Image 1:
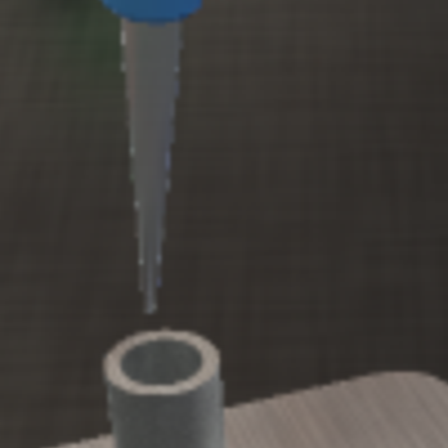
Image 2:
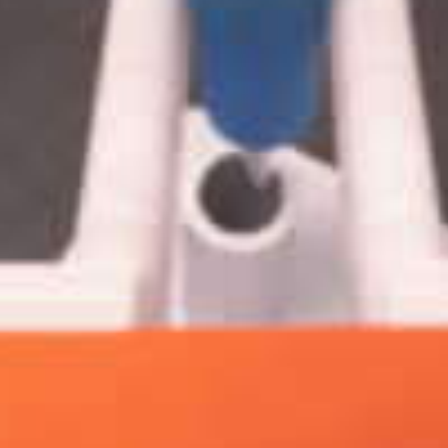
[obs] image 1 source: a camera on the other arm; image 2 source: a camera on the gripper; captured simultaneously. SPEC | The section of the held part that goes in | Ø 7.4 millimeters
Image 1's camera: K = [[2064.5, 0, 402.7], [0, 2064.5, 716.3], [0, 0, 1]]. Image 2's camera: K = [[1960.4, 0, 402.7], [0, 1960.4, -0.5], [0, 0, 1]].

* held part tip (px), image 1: (149, 311)
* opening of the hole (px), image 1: (161, 362)
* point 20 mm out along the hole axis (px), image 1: (147, 223)
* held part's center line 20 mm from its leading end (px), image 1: (150, 164)
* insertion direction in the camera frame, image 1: [0.01, 0.72, 0.69]
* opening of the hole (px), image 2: (241, 193)
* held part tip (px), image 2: (260, 182)
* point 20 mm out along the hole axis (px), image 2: (246, 139)
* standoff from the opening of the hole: 6.5 mm
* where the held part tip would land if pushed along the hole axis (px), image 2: (258, 198)
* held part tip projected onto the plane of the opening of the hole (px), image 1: (154, 354)
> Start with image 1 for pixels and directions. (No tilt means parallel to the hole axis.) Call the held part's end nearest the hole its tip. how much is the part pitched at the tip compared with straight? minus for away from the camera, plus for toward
+2°
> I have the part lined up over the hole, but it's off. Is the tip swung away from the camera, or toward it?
Toward the camera.
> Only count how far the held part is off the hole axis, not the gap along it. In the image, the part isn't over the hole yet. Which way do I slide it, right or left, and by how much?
Right, 0.8 mm
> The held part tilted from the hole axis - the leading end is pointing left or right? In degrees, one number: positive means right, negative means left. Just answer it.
-6
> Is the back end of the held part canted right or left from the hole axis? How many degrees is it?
6° right
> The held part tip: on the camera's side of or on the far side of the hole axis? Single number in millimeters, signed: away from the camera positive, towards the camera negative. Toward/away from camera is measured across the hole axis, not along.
2.0
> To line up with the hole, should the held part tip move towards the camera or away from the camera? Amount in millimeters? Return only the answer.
2.0 mm towards
